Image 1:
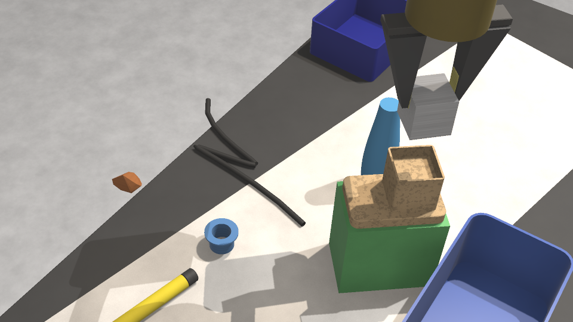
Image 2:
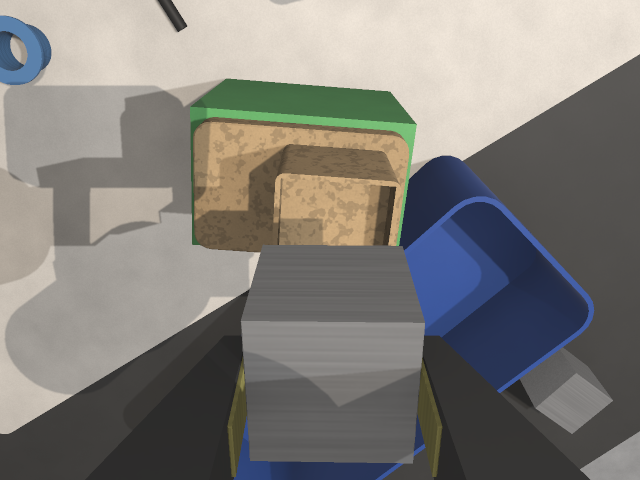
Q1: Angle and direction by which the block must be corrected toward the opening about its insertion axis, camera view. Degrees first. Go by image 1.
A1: 4° clockwise
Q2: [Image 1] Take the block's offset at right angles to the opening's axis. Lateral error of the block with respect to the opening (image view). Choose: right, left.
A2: Left
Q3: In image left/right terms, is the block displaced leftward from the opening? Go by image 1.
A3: Yes
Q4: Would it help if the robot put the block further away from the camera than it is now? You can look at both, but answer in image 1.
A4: Yes
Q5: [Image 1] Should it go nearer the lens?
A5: No
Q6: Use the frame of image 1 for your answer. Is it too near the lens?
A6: Yes
